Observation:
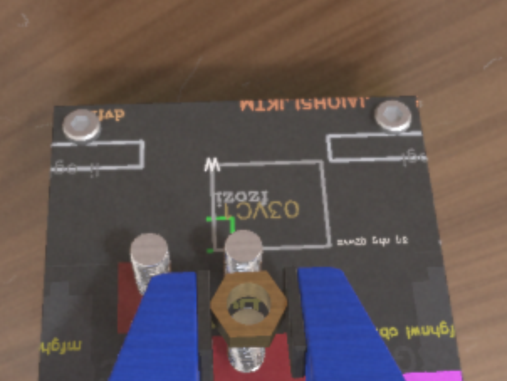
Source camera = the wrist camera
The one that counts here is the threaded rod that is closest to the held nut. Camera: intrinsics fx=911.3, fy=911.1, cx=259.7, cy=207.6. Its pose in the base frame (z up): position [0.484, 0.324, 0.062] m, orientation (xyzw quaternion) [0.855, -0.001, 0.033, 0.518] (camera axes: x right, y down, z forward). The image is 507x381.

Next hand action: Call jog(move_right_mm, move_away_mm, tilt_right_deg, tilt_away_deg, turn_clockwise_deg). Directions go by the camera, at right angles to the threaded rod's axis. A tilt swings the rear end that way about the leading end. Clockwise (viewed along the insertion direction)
jog(0.1, -0.1, 0, 0, 0)

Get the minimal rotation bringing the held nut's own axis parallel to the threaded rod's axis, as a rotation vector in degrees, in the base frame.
[0, 0, 0]

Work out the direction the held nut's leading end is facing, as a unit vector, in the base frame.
[0.00, -1.00, 0.00]

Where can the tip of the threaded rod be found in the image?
[247, 325]

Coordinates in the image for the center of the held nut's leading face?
[248, 316]

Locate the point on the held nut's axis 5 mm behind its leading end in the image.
[248, 303]

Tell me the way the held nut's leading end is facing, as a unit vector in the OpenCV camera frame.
[-0.03, 0.46, 0.89]

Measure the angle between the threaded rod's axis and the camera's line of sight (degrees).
20 deg

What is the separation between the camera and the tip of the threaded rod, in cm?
13.6 cm

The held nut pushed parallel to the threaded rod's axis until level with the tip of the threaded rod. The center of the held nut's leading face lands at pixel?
[247, 325]

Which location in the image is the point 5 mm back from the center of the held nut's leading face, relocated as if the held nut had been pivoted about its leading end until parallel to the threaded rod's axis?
[248, 303]

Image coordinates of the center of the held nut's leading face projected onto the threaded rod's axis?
[248, 317]
